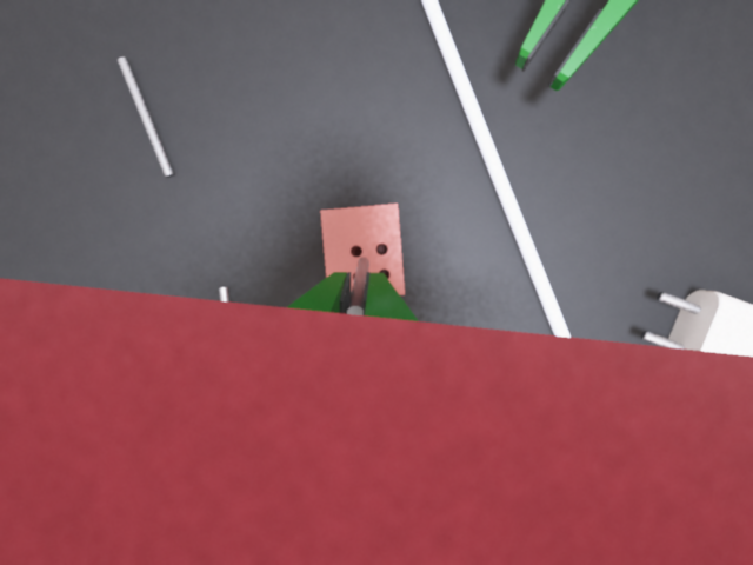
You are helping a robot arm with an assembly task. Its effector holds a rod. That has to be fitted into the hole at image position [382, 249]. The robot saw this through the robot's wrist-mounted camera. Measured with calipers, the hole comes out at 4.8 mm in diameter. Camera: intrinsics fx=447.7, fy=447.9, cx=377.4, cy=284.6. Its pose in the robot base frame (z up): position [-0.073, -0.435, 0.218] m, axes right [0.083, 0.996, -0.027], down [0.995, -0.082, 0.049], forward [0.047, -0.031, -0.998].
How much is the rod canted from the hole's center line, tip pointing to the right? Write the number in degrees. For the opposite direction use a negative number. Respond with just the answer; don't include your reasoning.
-1.1
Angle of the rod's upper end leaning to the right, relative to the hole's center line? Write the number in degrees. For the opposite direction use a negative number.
1.1
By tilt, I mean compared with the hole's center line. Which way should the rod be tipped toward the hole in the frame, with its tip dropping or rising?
dropping
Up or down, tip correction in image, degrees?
Down 13.4°
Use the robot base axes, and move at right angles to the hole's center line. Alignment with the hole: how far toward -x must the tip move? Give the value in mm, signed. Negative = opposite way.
4.7
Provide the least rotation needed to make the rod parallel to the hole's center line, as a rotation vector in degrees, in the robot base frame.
[0, -13, 0]
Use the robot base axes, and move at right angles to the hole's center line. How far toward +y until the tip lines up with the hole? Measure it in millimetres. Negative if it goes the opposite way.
7.5
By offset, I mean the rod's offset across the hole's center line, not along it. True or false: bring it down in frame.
False
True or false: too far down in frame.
True
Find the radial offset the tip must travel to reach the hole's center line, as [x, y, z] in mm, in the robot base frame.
[-4.7, 7.5, 0.0]
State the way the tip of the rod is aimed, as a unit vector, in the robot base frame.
[-0.23, 0.00, -0.97]
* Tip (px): (363, 262)
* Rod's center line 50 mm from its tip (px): (357, 303)
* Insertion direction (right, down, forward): [0.03, -0.05, 1.00]
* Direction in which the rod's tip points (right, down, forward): [0.01, -0.28, 0.96]
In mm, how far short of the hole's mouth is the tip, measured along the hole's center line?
Hard to tell when looking along the axis: about 0 to 11 mm. A side view would settle it.
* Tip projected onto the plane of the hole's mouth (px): (364, 262)
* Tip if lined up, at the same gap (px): (381, 248)
